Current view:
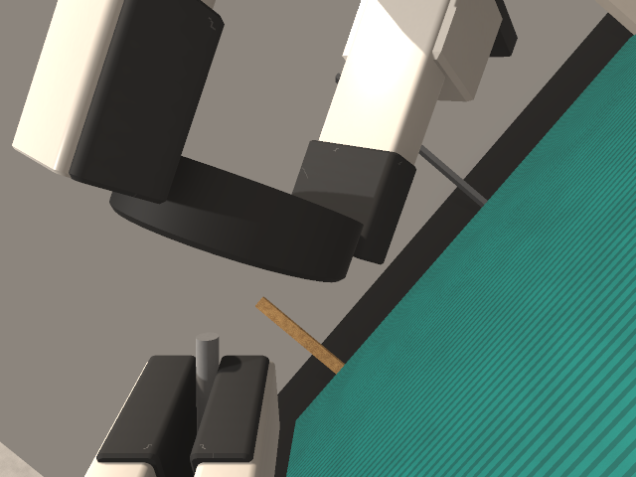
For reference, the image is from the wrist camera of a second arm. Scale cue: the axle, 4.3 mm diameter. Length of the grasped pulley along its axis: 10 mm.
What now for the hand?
Swing the grasped pulley's tail end 18° left, pivoting on its leading end. Shift the grasped pulley 4.8 mm left and 7.2 mm farther from the camera. Then guide it straight on.

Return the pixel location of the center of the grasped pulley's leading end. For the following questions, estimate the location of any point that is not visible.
[234, 242]

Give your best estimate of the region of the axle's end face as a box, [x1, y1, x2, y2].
[195, 332, 218, 340]

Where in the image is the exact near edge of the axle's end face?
[207, 340]

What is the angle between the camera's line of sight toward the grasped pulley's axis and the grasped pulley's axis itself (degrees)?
84

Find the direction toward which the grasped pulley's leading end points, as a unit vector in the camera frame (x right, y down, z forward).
[-0.33, 0.94, 0.03]

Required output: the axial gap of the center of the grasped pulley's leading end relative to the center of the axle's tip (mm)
19.1

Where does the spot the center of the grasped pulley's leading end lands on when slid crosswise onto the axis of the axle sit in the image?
[206, 237]

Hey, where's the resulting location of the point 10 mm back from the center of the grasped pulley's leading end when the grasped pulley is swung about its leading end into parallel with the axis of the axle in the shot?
[234, 183]
